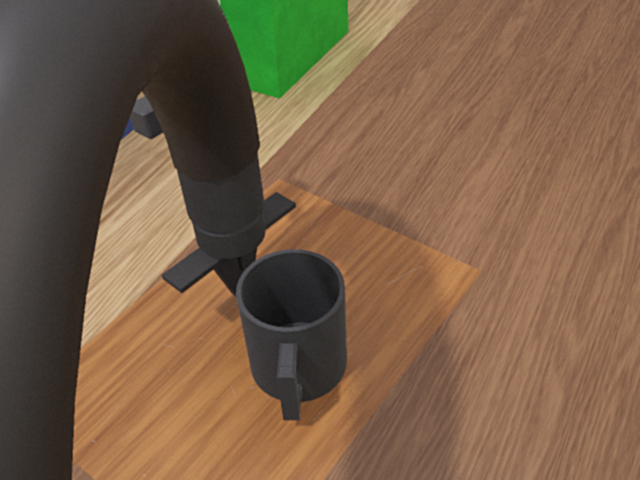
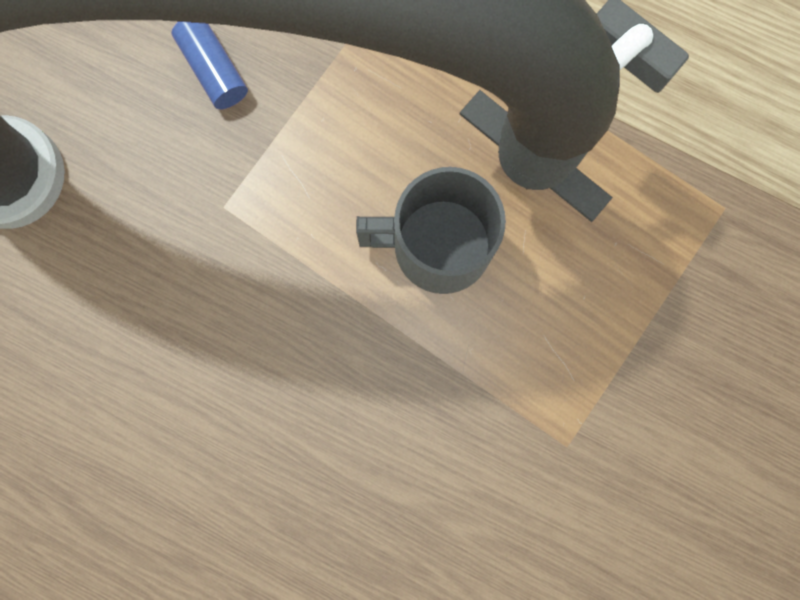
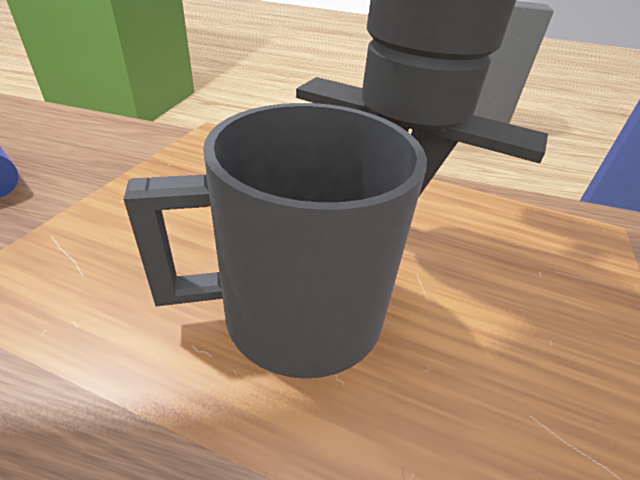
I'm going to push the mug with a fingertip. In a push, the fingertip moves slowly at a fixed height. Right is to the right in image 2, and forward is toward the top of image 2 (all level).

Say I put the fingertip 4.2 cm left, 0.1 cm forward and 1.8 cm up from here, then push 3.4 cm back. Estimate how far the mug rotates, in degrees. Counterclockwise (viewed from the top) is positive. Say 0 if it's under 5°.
-17
